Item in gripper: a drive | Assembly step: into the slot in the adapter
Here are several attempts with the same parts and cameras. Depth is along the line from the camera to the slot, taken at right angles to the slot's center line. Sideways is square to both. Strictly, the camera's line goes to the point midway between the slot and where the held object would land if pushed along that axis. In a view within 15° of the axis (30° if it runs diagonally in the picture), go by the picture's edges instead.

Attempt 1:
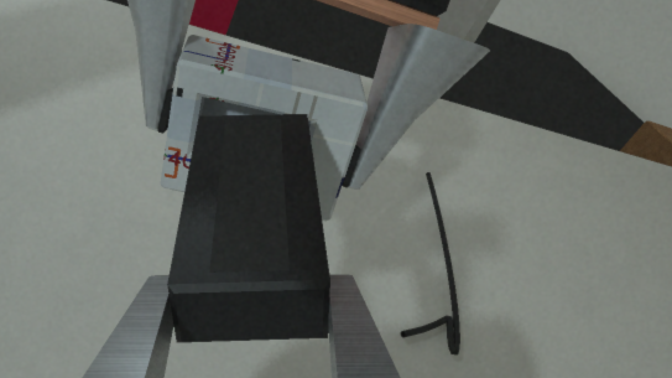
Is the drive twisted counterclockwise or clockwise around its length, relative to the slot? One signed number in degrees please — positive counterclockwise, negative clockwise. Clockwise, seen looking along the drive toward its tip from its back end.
14.0

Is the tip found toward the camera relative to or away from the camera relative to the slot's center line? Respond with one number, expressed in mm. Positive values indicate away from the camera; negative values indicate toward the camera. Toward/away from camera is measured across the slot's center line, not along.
-6.8

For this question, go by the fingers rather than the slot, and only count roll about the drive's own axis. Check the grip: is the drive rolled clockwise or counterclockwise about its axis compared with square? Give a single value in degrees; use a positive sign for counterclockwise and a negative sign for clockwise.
0.0

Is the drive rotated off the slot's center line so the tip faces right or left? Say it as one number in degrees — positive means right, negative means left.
-2.2
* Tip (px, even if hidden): (254, 137)
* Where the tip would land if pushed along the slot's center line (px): (255, 121)
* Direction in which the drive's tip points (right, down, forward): [-0.04, -0.59, 0.81]

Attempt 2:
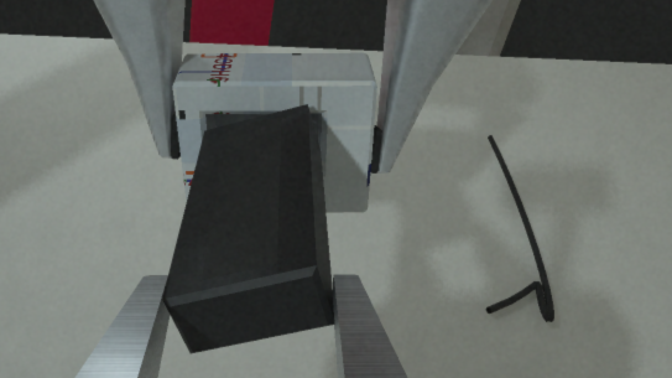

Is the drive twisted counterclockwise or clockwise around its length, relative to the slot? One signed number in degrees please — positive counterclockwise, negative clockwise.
15.2

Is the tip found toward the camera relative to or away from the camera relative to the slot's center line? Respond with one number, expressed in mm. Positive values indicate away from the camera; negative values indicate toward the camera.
-3.8

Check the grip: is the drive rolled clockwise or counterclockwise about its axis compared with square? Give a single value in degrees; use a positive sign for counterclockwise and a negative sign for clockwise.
15.2

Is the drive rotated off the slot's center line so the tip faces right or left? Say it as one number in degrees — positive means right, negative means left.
0.0
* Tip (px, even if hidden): (263, 139)
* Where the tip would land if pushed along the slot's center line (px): (263, 134)
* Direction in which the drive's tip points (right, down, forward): [0.00, -0.58, 0.81]

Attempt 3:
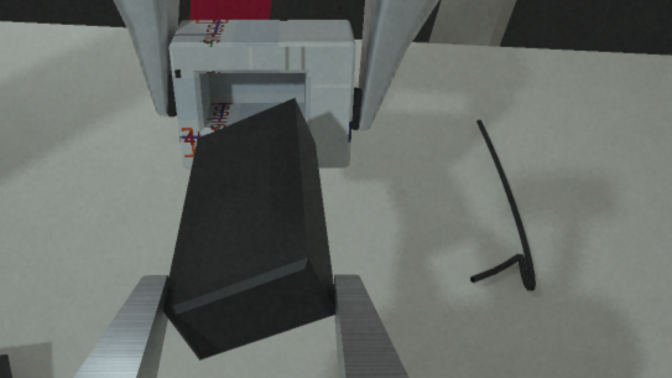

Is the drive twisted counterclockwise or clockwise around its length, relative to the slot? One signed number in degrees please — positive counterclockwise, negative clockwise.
23.1

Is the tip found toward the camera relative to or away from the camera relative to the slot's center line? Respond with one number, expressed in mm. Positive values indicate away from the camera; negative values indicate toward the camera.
-0.4

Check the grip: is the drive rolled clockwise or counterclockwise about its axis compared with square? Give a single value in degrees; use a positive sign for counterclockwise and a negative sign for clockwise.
23.1

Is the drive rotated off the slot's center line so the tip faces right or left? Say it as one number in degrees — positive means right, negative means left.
-1.5
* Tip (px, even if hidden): (256, 138)
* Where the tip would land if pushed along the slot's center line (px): (260, 102)
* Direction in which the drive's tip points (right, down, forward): [-0.03, -0.59, 0.81]

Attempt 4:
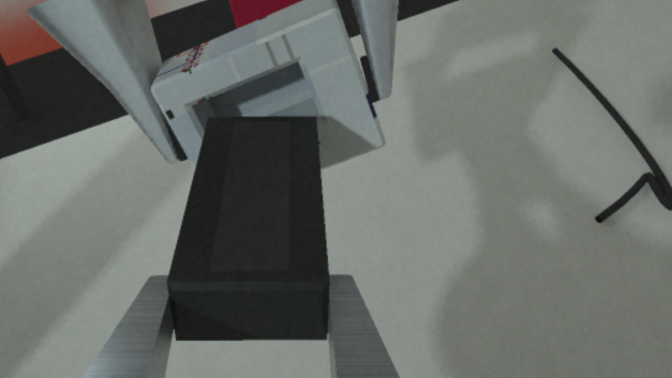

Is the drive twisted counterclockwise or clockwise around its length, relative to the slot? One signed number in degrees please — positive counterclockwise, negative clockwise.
-22.1

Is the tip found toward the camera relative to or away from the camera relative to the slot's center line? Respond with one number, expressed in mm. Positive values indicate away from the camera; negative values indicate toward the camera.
5.8

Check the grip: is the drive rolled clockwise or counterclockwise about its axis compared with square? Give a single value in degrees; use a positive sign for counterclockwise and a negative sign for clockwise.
0.0

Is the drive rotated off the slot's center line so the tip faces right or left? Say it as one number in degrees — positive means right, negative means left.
0.4
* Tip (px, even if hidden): (263, 139)
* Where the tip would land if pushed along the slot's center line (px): (263, 131)
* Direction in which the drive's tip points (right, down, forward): [0.00, -0.58, 0.81]

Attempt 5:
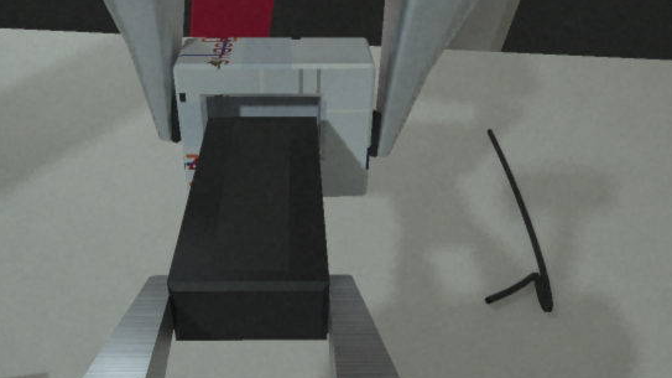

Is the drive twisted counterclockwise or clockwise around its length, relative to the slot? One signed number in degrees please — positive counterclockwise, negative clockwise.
0.0

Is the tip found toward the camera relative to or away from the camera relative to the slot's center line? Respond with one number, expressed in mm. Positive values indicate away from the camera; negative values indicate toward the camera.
0.0

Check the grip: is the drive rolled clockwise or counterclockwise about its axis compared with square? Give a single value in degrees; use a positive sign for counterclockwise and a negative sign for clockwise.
0.0

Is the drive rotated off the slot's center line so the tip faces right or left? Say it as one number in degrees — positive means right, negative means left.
0.0
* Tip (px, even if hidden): (263, 139)
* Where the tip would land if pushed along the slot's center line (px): (264, 128)
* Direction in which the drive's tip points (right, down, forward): [0.00, -0.58, 0.81]

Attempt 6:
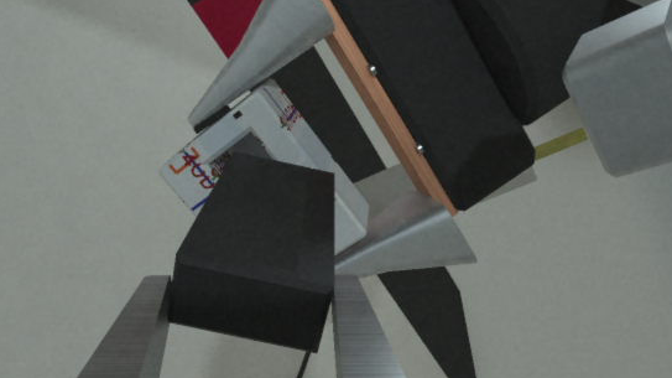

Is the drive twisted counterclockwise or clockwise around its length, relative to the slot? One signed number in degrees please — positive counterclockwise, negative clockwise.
40.3

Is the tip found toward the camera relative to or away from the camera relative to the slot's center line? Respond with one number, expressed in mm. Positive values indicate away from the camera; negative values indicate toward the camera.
-10.6

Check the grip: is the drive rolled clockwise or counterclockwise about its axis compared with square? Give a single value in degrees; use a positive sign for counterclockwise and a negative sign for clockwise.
-11.9

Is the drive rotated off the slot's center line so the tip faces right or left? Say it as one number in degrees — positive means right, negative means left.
-3.7
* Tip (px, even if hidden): (279, 185)
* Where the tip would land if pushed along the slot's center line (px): (285, 173)
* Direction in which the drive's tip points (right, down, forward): [0.06, -0.40, 0.92]

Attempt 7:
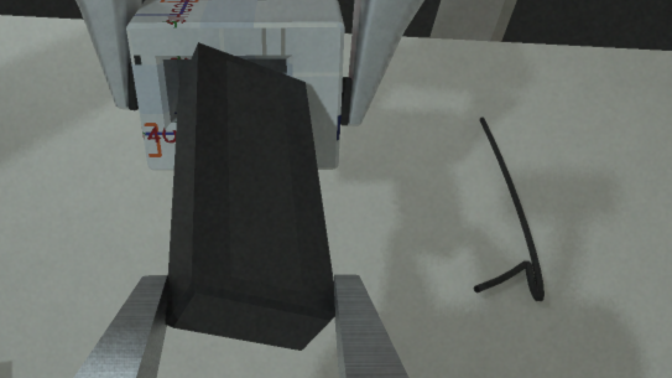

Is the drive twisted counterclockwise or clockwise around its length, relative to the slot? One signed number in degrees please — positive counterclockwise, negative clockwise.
-26.2

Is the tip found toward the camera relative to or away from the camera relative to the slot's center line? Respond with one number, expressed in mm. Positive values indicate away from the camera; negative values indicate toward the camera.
-6.9

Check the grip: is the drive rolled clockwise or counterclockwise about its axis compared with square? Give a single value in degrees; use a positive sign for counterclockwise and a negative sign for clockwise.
-26.8

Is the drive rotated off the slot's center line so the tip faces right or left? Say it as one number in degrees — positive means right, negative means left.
-7.7
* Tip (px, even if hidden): (242, 81)
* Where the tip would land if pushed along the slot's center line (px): (243, 76)
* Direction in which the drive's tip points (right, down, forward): [-0.08, -0.78, 0.62]

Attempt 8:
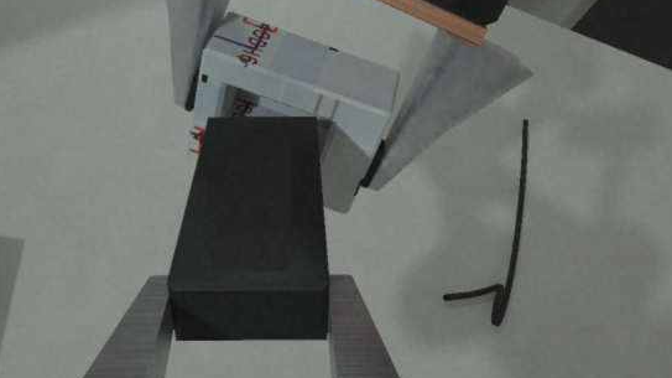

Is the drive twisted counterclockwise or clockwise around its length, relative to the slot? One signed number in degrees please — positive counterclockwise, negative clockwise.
15.6

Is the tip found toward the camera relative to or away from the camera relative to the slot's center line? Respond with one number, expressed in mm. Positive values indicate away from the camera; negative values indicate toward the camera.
-5.6

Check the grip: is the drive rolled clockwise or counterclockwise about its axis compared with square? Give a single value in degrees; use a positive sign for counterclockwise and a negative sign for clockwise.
0.0

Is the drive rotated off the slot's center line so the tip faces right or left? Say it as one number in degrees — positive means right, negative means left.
-8.5
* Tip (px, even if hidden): (263, 139)
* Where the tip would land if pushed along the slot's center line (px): (273, 116)
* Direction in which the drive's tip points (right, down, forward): [0.00, -0.58, 0.81]
